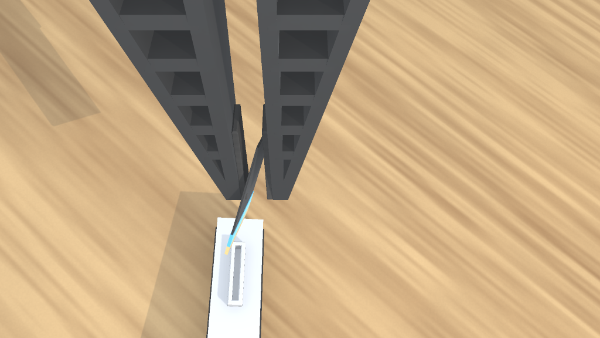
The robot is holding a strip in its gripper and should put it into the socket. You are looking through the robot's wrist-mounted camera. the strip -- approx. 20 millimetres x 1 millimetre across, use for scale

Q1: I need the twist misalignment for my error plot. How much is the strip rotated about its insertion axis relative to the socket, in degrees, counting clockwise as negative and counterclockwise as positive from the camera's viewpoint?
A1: -18°

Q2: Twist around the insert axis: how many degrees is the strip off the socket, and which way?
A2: 18°, clockwise

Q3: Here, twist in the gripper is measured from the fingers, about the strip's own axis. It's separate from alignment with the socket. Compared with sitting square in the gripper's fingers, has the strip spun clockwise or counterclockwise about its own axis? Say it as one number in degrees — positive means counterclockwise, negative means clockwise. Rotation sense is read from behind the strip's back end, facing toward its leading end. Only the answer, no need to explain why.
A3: -15

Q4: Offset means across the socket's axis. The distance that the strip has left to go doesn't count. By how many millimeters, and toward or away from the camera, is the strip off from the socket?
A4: 2.4 mm away from the camera.

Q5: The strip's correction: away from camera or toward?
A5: Toward the camera.

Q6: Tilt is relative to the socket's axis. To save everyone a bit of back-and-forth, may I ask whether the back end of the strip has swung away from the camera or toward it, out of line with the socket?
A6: Away
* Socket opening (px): (236, 271)
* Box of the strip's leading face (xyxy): [224, 209, 247, 255]
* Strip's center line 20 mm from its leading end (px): (249, 190)
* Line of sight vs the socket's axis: 20 deg
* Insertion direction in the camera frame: [-0.11, 0.51, 0.85]
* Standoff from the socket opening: 30.4 mm
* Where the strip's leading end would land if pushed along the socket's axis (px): (235, 265)
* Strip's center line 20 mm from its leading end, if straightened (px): (237, 202)
